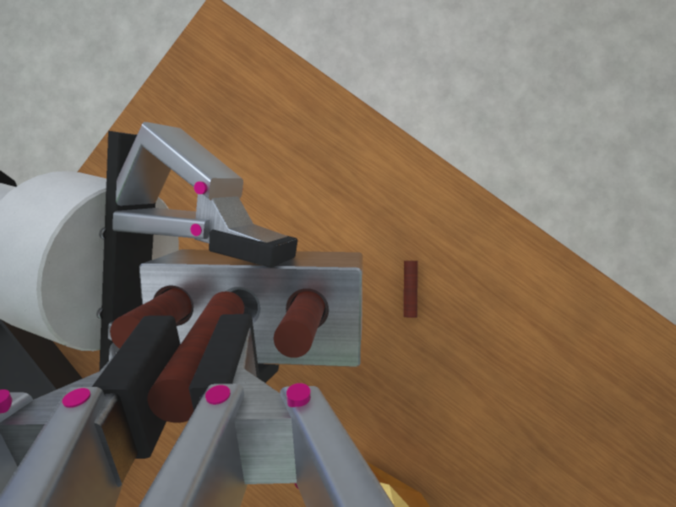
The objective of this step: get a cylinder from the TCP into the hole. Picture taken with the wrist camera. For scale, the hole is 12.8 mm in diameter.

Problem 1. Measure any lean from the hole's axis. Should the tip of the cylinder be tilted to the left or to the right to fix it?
The tip should be tilted to the right.
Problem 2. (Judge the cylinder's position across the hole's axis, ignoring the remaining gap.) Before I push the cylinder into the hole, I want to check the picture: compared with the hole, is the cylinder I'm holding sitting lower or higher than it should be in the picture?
higher
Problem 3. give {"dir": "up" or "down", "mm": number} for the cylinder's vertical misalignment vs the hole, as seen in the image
{"dir": "up", "mm": 4}
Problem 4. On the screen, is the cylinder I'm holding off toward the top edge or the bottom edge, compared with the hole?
top
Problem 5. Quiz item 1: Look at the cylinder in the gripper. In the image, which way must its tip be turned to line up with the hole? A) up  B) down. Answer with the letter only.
B
